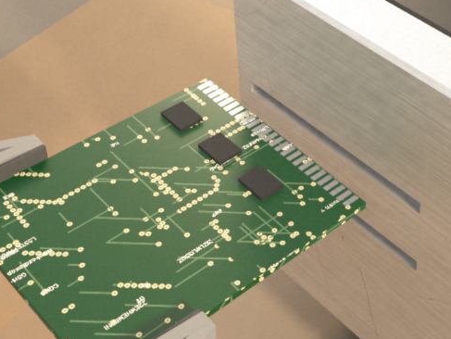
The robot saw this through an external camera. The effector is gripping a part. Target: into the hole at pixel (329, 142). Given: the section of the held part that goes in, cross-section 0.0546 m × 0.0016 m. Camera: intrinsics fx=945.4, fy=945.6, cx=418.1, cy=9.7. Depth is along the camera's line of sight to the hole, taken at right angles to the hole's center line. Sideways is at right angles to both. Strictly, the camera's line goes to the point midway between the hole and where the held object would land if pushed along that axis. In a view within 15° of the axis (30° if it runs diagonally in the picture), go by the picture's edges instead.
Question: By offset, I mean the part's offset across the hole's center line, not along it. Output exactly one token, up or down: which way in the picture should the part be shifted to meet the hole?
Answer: down
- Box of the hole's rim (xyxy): [250, 81, 420, 214]

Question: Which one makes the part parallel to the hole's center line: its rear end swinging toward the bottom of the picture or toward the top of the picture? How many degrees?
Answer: 1.2 deg up
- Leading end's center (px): (281, 138)
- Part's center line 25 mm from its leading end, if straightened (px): (186, 191)

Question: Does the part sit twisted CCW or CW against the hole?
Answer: It sits twisted 3.0° CW.

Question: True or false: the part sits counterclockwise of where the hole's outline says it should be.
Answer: False.
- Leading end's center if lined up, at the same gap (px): (310, 153)
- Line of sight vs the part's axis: 62.2 deg

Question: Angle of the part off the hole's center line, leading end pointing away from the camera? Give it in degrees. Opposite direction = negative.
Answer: +0.2

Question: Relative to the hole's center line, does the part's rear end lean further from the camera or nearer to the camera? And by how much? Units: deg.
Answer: 0.2 deg nearer

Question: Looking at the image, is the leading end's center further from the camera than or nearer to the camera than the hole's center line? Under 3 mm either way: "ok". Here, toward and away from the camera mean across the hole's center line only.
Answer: Further

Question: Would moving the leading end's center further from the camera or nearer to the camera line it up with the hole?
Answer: Nearer
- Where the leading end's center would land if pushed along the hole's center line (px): (300, 127)
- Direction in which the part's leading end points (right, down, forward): [0.69, -0.37, 0.63]
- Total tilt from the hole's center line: 1.2 deg
